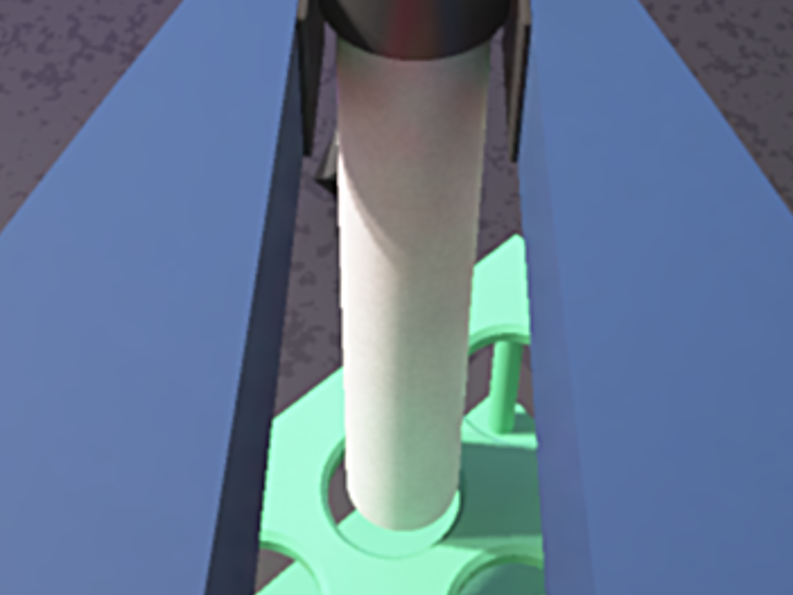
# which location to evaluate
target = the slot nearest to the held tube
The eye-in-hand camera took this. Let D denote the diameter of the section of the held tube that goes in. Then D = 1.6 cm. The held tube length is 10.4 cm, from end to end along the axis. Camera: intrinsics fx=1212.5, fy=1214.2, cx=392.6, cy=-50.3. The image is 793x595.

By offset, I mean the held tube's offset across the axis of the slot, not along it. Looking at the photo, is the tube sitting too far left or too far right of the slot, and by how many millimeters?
Too far right, 1 mm
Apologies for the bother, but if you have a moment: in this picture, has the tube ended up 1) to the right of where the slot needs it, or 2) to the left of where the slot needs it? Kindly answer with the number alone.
1
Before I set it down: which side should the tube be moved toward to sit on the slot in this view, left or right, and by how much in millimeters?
Left, 1 millimeter
